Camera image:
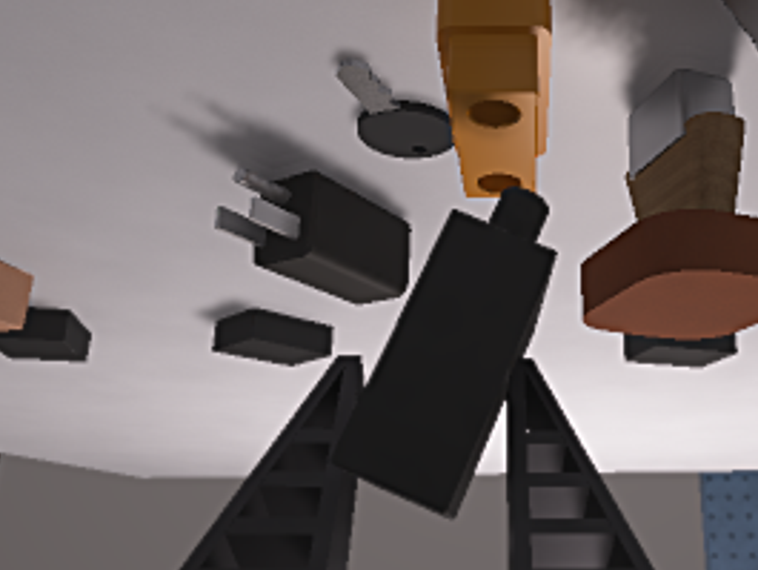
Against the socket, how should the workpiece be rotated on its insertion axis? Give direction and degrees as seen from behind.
Anticlockwise 4°
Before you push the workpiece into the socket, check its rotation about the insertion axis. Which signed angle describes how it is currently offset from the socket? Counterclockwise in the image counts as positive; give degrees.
-4°
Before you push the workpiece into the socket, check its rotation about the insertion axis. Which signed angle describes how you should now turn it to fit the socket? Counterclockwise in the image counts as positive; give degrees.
+4°
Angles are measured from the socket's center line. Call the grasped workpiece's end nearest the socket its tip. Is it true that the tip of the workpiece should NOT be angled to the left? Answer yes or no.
no
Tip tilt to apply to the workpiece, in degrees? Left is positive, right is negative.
+23°
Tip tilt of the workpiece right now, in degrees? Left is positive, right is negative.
-23°
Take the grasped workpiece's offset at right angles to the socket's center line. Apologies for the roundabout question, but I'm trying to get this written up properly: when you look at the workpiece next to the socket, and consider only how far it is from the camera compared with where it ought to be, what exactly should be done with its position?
Move it farther from the camera
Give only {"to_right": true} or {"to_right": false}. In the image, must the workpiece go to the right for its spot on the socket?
{"to_right": false}
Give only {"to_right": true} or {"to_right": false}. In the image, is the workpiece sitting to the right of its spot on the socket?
{"to_right": true}
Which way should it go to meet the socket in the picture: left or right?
Left
